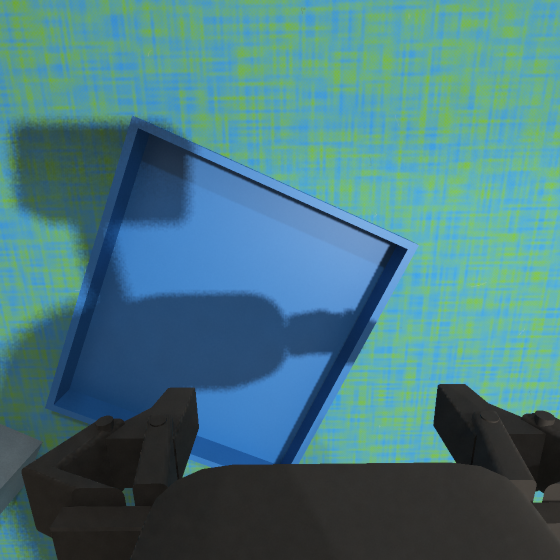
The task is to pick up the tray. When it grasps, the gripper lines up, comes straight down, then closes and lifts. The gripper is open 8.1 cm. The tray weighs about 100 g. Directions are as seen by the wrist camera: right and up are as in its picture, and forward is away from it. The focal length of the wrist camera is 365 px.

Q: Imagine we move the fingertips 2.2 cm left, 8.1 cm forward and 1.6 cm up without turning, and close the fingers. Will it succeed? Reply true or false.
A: false

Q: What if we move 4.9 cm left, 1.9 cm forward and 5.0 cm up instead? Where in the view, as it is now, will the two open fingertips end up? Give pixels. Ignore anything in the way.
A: (85, 264) and (290, 260)
